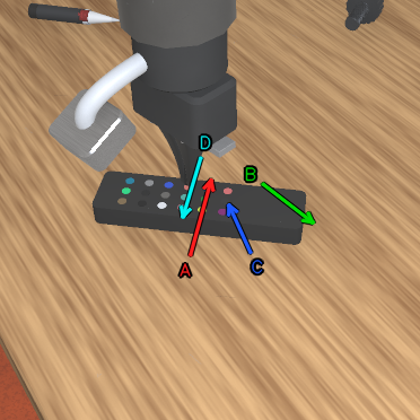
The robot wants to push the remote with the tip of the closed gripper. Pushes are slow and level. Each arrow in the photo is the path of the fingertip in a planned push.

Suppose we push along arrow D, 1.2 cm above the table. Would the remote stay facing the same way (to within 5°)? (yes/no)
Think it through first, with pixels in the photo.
The push goes from [200, 157] to [183, 216].
In the photo, it goes mostly down.
The center of mass is at [200, 206].
The push's line passes left of the center of mass.
Pushing down, left of the center of mass, turns it counterclockwise.
Answer: no
